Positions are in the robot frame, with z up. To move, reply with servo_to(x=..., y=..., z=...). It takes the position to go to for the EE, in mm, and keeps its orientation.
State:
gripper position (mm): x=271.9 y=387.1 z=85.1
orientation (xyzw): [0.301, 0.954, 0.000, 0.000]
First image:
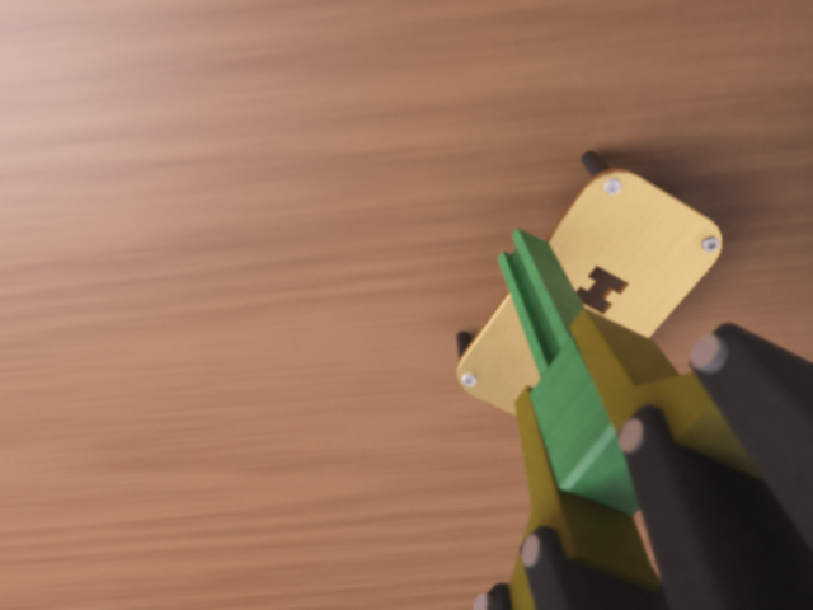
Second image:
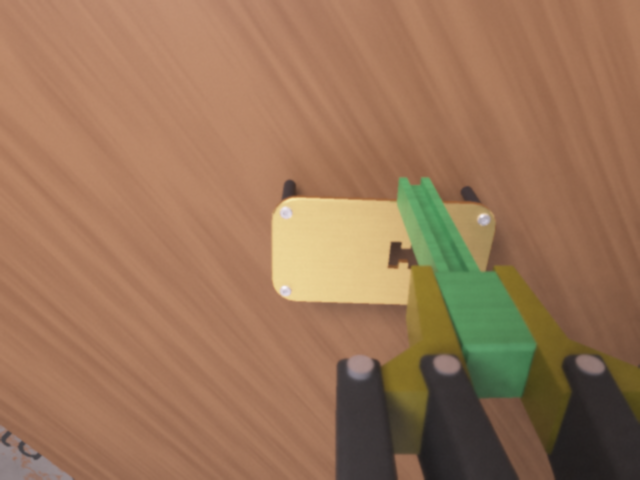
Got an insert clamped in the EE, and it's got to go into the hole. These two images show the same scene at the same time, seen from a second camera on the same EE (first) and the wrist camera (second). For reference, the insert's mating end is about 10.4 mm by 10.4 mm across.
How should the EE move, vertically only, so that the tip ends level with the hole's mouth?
servo_to(x=271.9, y=387.1, z=84.8)
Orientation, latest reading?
[0.301, 0.954, 0.000, 0.000]
